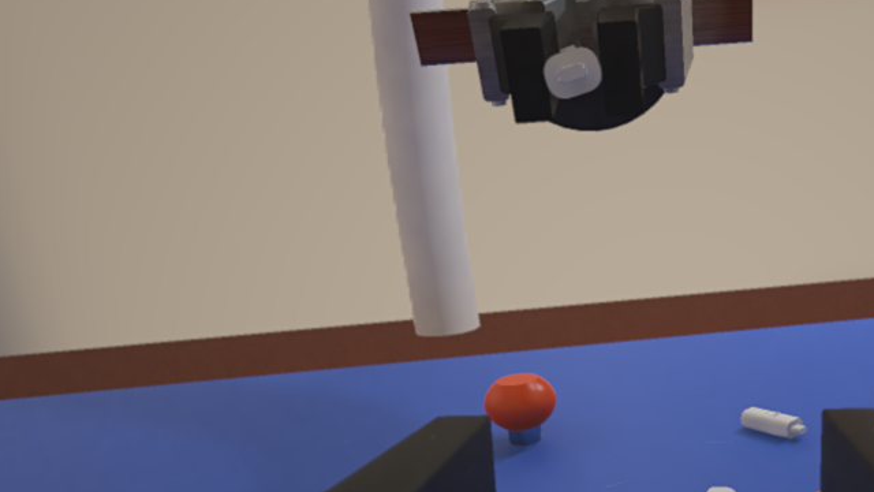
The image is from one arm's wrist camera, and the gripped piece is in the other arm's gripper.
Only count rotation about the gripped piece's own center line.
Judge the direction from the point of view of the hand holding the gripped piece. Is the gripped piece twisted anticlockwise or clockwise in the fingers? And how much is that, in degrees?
clockwise, 13°
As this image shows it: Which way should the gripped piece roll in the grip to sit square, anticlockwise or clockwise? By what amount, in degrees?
clockwise, 13°
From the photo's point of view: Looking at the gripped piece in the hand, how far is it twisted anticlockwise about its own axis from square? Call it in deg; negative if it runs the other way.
13
